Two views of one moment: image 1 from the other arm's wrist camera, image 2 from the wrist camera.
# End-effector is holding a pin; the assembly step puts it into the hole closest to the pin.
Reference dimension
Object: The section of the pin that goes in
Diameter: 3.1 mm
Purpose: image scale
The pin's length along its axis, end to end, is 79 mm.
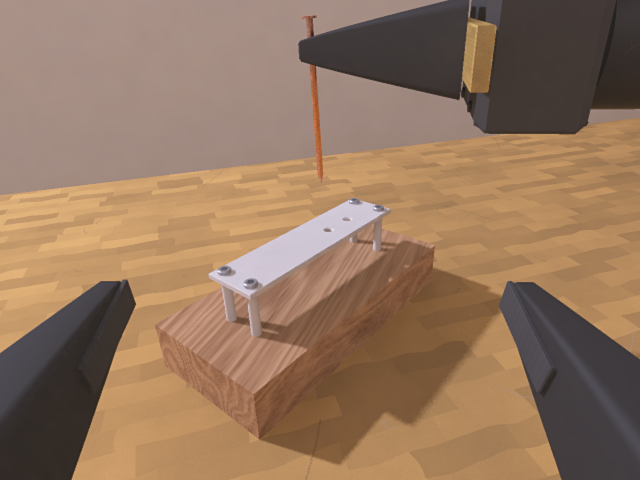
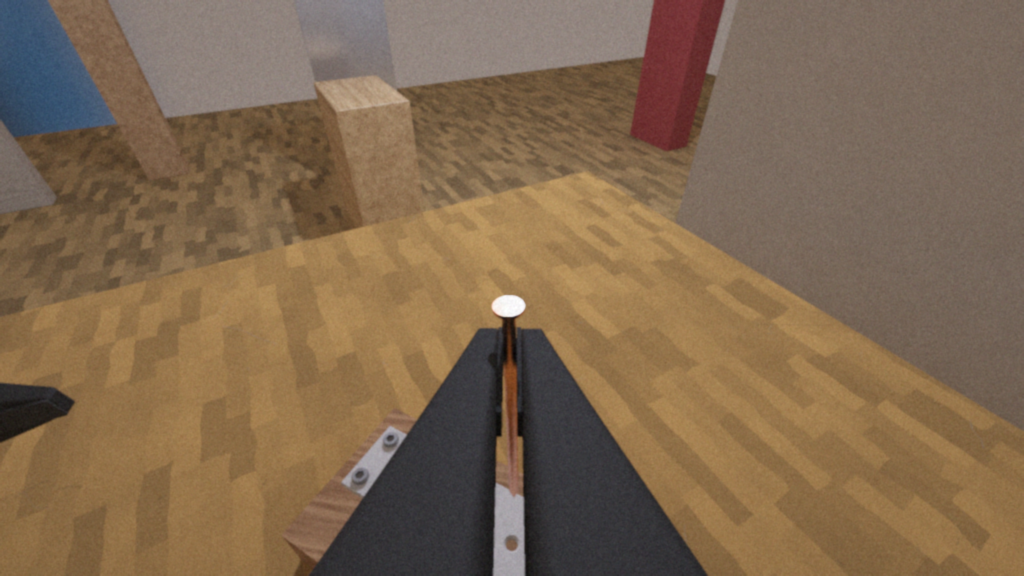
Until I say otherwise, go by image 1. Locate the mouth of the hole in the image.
(328, 229)

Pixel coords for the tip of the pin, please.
(321, 182)

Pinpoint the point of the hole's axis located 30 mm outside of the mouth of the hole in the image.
(327, 178)

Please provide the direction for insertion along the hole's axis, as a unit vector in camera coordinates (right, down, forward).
[0.03, 0.88, 0.47]

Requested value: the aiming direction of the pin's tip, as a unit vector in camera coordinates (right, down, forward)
[0.07, 0.88, 0.48]

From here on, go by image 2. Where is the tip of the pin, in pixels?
(514, 496)

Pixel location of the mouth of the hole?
(511, 543)

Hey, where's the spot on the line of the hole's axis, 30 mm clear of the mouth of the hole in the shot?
(512, 504)

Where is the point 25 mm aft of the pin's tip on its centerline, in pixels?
(512, 452)

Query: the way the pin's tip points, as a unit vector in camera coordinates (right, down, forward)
[0.02, 0.80, 0.60]

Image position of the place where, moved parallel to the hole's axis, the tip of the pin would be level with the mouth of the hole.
(513, 532)

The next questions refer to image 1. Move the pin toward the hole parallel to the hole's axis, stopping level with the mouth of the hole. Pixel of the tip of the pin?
(322, 228)

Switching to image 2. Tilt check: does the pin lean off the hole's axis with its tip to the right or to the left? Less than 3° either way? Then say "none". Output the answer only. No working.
none

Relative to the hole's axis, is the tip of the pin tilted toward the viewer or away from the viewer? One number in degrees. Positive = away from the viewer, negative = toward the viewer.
-2

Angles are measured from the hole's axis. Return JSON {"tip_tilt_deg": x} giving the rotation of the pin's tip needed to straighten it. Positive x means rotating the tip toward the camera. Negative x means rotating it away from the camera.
{"tip_tilt_deg": -2}

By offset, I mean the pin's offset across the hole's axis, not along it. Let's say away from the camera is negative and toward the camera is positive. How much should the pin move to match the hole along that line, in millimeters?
+3.7 mm

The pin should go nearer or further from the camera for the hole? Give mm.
Nearer, 3.7 mm.

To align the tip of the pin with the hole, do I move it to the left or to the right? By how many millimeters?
0.5 mm left

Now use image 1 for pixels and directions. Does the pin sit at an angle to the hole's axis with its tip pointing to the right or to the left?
Right

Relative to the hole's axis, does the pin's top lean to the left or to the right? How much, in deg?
2° left
